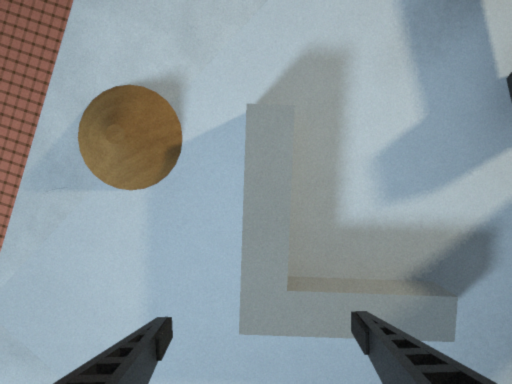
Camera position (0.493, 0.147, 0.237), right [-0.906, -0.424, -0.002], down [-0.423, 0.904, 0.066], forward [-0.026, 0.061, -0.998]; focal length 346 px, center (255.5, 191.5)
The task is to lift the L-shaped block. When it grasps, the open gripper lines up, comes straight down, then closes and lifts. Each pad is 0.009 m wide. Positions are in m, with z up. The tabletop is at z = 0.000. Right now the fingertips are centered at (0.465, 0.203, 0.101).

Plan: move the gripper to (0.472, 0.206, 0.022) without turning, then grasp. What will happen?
It's held firmly, and lifts cleanly.
